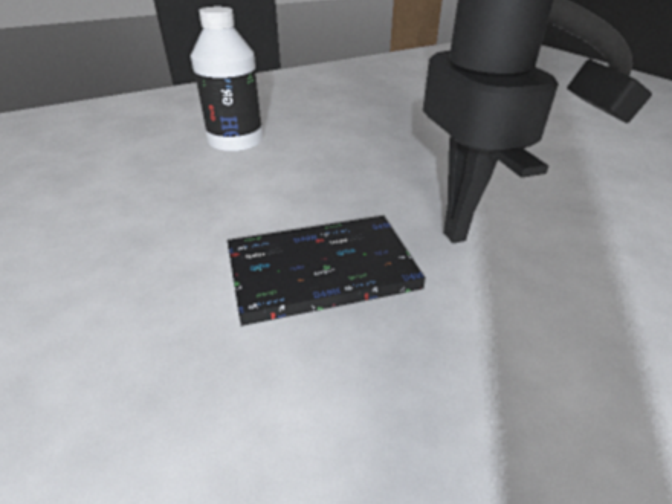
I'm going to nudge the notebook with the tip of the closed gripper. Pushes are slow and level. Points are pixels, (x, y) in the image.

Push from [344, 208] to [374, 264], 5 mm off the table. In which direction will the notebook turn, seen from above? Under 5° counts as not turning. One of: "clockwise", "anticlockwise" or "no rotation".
clockwise
